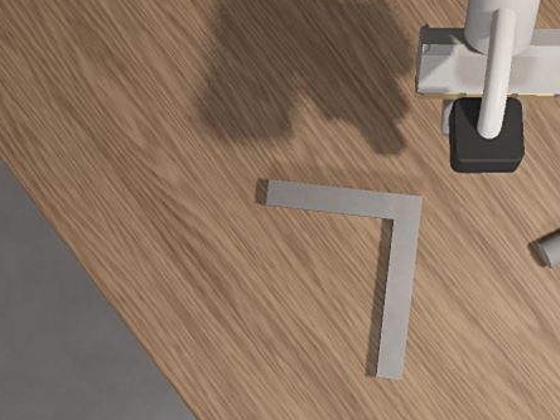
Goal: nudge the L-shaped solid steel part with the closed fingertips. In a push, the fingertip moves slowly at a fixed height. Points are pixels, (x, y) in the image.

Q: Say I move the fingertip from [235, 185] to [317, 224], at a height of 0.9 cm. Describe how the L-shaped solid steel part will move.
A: It slides along with almost no turn.
